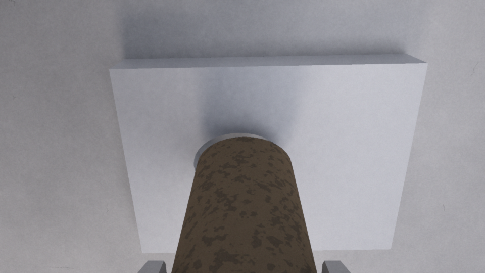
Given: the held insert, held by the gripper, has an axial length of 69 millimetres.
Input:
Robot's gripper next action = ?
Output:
Tilt the held insert's rear end 3° toward the viewer, pivoting on its tip. Shift the held insert 2 mm to the left and 4 mm away from the viewer. Then push it straight in.
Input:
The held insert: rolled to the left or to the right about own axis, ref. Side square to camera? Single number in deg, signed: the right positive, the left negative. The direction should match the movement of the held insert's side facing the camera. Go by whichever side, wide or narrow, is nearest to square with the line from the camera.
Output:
0
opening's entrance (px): (239, 164)
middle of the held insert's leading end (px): (244, 168)
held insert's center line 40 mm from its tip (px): (244, 266)
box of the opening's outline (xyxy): [193, 133, 284, 193]
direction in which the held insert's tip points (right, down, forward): [0.00, -0.45, 0.89]
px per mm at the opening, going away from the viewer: 2.5
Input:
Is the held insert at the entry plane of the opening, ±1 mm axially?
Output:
no
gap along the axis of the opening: 10 mm
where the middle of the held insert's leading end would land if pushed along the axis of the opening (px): (244, 154)
